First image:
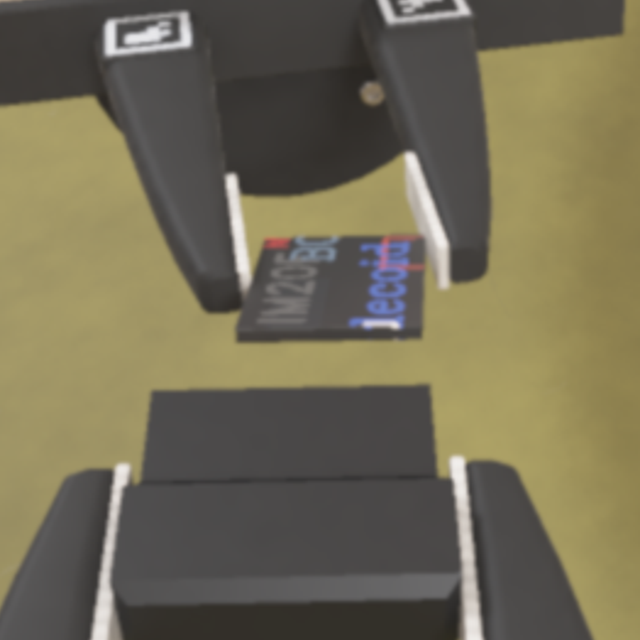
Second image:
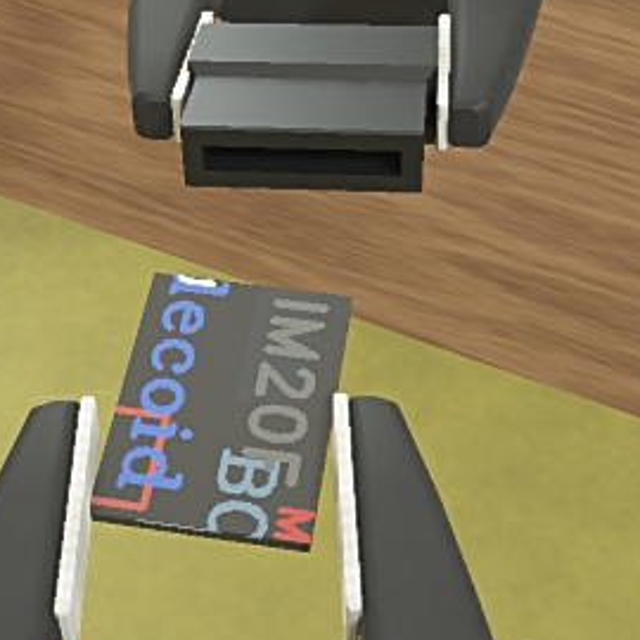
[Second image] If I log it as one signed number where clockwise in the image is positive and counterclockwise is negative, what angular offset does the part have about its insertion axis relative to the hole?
3°
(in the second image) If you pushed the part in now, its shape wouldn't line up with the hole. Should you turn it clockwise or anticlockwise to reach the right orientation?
Turn it anticlockwise.
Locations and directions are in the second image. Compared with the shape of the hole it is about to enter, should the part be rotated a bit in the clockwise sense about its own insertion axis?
No
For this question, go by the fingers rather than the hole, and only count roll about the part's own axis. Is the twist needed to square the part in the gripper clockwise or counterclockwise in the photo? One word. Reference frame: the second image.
clockwise
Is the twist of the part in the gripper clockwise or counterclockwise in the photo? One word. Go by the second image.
counterclockwise
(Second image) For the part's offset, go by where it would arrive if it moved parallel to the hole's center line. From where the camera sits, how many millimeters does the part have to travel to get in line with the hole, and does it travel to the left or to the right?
2.7 mm, to the right
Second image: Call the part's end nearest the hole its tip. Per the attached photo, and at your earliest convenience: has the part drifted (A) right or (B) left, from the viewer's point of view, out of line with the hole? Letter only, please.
B
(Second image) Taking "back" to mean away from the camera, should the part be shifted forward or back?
forward
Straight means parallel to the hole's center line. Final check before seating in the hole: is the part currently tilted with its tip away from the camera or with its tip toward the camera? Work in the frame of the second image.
It is tilted with its tip 18° toward the camera.
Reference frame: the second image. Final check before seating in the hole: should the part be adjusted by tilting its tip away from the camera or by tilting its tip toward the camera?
It should be adjusted by tilting its tip 18° away from the camera.
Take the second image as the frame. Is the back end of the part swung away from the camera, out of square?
Yes
